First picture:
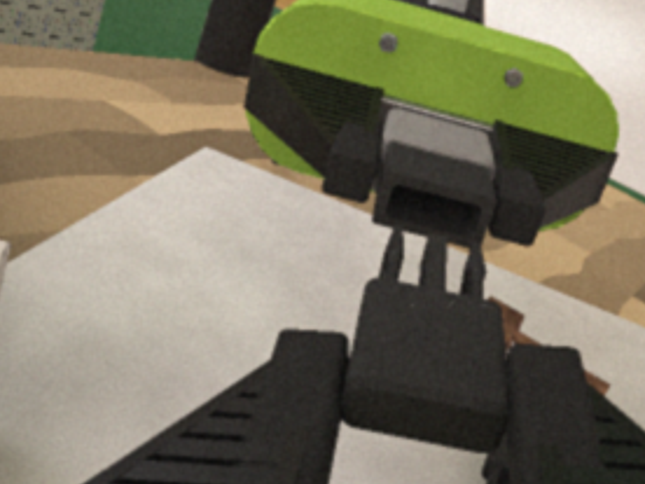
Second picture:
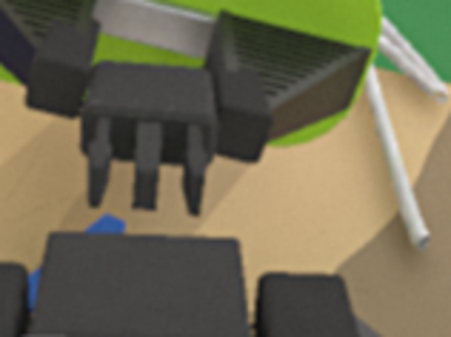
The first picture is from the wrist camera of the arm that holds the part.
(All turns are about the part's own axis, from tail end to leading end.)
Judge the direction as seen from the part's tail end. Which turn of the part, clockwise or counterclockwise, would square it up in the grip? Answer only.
counterclockwise
